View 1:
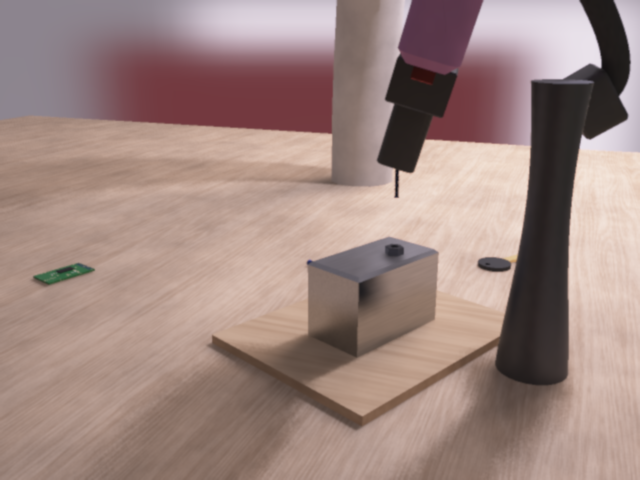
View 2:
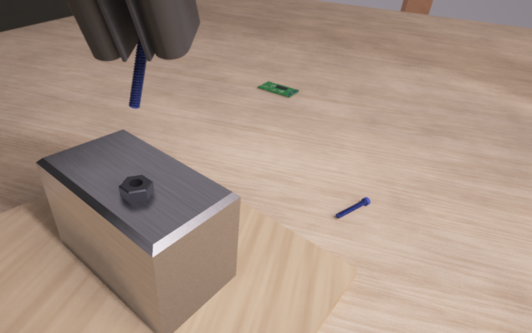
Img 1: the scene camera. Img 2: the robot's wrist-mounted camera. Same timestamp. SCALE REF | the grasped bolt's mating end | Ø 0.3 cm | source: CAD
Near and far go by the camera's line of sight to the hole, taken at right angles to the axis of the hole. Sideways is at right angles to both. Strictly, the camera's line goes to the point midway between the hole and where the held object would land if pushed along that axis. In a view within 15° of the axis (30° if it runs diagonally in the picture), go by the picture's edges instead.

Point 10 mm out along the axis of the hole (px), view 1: (395, 228)
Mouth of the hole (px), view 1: (394, 246)
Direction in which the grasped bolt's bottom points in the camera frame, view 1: [-0.01, 1.00, 0.06]
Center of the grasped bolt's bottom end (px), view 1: (396, 197)
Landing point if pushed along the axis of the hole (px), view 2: (144, 183)
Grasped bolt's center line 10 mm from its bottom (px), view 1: (396, 179)
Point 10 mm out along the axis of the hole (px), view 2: (132, 156)
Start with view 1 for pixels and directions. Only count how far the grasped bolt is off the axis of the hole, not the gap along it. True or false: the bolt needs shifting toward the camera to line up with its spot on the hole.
True
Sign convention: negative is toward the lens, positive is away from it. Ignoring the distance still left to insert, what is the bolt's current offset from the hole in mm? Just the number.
2.6
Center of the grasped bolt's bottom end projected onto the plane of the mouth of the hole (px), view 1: (394, 244)
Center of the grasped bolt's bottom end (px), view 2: (134, 106)
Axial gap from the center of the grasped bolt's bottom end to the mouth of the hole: 26.3 mm
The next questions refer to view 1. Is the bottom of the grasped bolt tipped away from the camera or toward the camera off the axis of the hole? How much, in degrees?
Toward, 13.6°
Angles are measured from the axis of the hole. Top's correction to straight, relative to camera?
13.6° toward the camera.
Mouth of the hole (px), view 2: (135, 182)
